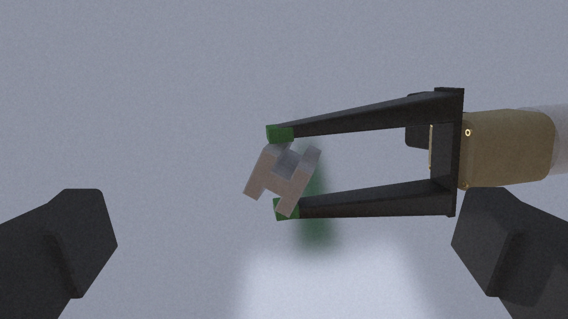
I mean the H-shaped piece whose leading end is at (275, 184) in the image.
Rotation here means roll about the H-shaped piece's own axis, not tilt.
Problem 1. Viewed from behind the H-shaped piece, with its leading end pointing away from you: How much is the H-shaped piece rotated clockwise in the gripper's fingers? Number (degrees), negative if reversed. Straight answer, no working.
-29.9
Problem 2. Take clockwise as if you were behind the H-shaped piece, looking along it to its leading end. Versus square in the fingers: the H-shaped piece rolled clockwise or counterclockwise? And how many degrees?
Counterclockwise, 29.9 degrees
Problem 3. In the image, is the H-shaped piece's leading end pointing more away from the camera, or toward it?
Toward
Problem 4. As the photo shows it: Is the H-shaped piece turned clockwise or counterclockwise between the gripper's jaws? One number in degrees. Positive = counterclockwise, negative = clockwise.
-29.9
